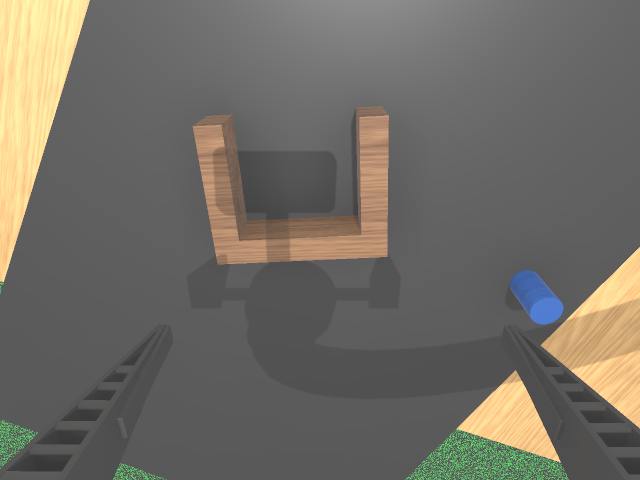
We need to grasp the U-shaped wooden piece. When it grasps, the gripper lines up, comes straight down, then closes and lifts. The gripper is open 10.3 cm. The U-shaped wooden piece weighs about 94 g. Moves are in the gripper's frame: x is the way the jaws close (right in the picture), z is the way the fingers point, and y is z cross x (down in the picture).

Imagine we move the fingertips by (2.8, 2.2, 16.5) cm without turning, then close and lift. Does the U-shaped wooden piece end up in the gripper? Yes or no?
Yes

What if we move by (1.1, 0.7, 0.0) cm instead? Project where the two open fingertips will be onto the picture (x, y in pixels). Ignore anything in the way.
(209, 351) and (532, 352)

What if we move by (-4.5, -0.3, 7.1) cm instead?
(122, 230) and (347, 230)

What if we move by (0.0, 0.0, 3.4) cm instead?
(198, 277) and (468, 277)
